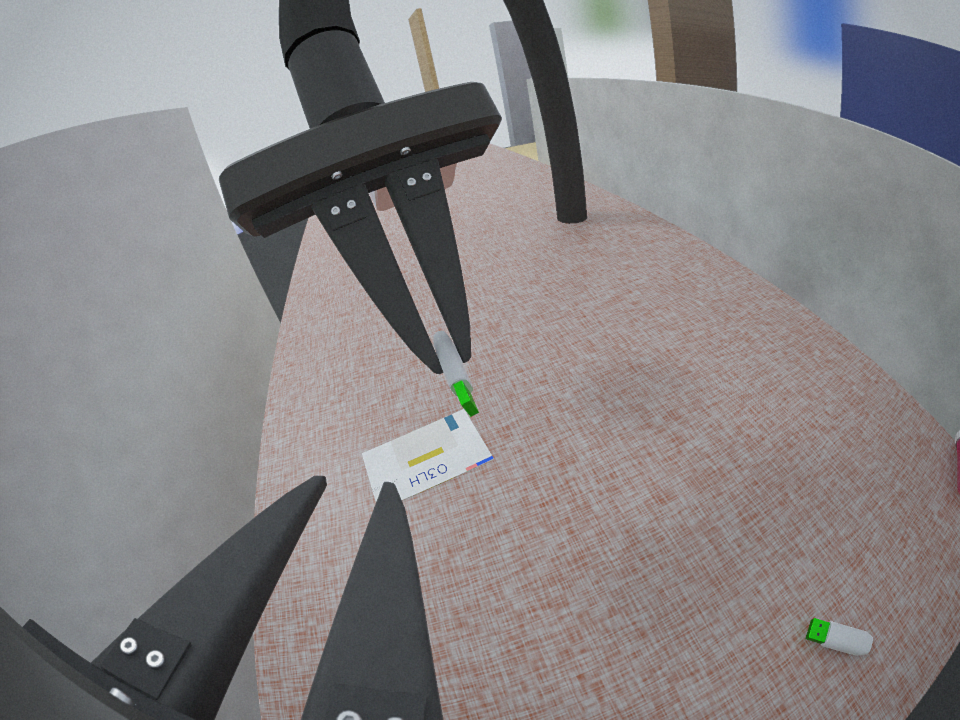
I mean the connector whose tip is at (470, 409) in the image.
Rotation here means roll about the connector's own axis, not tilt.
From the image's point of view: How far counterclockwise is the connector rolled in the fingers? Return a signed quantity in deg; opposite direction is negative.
12.7
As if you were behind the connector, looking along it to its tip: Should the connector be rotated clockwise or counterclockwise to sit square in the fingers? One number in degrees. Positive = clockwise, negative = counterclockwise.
-12.7
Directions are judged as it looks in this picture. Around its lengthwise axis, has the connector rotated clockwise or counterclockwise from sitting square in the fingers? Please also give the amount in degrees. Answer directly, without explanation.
Counterclockwise, 12.7°
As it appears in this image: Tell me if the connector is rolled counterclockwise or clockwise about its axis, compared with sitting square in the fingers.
Counterclockwise
